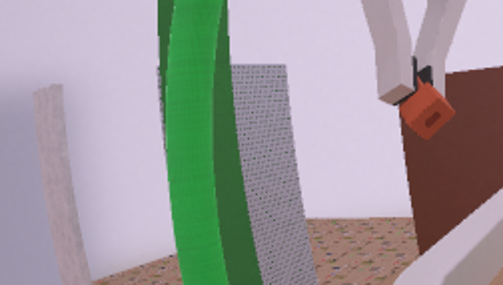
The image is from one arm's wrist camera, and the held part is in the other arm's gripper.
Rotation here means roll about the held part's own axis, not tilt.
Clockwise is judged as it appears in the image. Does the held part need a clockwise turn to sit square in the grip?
No
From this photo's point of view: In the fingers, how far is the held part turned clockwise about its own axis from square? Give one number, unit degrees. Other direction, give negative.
10
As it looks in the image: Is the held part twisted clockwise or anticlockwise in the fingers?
Clockwise
